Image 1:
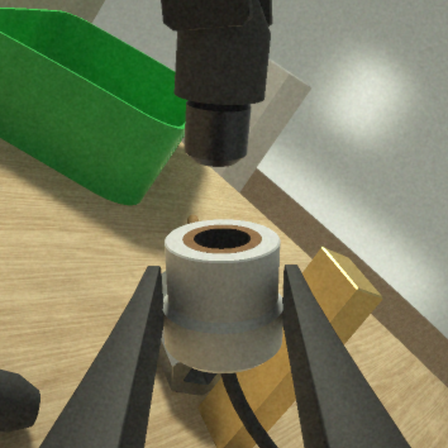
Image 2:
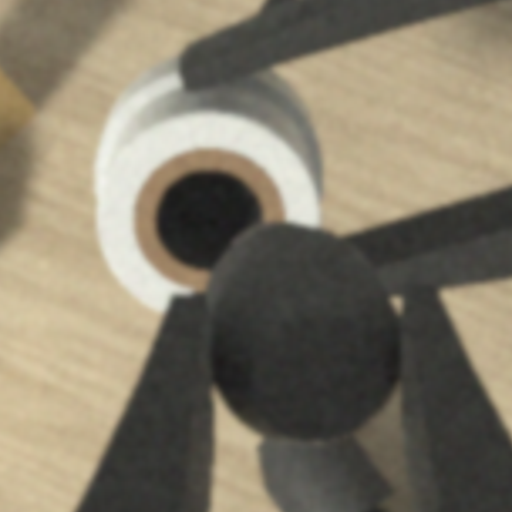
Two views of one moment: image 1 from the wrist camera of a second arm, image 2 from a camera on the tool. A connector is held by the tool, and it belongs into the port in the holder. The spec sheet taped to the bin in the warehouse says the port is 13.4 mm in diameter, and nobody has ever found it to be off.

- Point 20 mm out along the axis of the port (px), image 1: (221, 154)

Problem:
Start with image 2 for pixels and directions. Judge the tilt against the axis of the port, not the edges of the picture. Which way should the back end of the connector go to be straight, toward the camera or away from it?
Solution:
Away from the camera, by 5°.

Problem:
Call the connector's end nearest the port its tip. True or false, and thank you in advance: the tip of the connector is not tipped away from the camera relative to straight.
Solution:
False
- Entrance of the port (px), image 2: (209, 220)
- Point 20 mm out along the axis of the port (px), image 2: (208, 280)
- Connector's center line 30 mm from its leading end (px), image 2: (312, 364)
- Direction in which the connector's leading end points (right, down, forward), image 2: [-0.15, -0.36, 0.92]
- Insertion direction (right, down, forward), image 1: [0.00, 0.89, 0.46]
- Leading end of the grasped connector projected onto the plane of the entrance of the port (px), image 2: (270, 213)
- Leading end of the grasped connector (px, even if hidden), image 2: (277, 274)
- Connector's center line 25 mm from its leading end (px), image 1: (223, 41)

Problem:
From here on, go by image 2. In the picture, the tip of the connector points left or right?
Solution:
left

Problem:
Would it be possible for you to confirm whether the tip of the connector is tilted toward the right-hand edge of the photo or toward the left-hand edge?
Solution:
It is tilted toward the left-hand edge.
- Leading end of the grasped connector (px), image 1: (214, 159)
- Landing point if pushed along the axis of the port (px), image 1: (216, 250)

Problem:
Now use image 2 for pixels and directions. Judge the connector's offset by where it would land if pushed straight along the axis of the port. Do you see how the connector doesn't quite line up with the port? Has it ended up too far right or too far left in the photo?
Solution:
It's ended up too far right.

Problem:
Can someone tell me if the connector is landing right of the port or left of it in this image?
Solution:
It's landing right of it.
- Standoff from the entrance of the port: 0.021 m
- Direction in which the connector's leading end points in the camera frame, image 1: [-0.08, 0.84, 0.54]
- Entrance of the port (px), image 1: (222, 238)
